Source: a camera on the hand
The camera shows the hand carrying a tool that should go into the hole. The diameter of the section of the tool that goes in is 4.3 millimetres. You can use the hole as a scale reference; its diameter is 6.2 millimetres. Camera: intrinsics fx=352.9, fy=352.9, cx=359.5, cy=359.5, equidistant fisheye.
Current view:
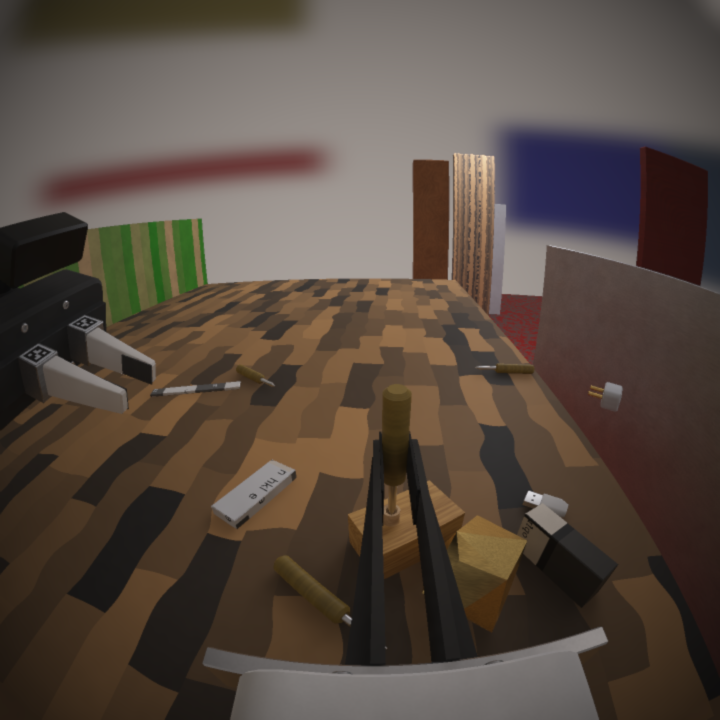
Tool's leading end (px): [391, 514]
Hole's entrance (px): [391, 509]
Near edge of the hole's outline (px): [391, 513]
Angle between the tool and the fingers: 86°
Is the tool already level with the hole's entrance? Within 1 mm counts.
Yes
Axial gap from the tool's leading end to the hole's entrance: 0.2 mm
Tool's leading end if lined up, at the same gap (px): [391, 509]
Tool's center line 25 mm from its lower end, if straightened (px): [393, 481]
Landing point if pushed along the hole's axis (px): [391, 515]
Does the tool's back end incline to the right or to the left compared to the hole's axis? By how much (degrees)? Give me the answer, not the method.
0°
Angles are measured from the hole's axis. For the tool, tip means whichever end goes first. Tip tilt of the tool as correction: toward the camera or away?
As correction, the tip should be tilted 4° toward the camera.
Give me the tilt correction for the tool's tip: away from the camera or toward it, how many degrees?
Toward the camera, 4°
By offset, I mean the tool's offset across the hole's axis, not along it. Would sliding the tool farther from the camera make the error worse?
No
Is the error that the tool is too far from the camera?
No
